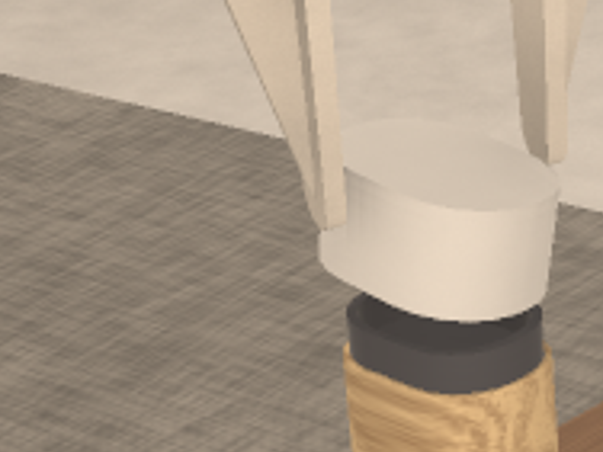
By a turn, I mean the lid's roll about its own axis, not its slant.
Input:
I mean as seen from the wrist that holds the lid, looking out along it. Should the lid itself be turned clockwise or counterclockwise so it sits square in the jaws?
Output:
Clockwise
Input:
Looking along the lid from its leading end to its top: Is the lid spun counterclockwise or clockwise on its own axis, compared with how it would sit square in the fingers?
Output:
Clockwise
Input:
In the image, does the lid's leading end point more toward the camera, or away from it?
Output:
Away
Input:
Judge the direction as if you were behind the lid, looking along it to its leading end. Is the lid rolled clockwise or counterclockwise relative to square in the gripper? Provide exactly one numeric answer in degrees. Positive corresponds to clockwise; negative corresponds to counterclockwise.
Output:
-25
